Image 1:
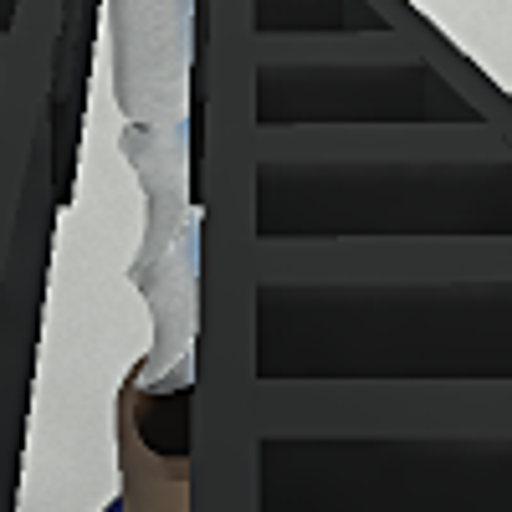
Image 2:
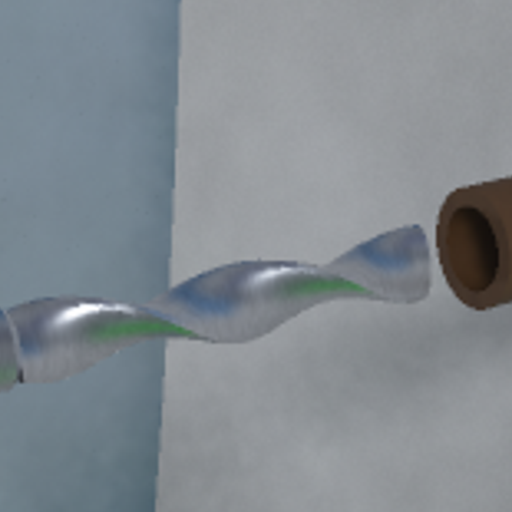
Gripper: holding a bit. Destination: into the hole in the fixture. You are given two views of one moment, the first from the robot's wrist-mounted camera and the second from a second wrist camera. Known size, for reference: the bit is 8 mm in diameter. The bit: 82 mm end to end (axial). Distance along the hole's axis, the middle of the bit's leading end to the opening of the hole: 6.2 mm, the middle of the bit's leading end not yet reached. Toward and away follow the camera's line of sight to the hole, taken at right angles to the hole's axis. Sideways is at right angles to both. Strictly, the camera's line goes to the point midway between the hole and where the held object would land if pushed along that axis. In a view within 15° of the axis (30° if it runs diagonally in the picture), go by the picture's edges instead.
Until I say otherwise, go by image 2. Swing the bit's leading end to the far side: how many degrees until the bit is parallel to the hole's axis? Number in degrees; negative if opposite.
0
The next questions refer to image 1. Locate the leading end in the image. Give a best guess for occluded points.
[172, 371]
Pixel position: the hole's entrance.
[178, 409]
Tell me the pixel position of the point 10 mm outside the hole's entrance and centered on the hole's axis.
[175, 356]
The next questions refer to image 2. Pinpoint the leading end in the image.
[421, 261]
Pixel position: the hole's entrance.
[472, 248]
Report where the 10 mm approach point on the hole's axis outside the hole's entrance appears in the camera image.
[394, 267]
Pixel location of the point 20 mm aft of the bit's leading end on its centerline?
[253, 300]
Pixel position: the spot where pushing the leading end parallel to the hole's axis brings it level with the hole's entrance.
[468, 250]
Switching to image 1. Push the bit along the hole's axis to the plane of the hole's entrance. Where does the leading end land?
[174, 404]
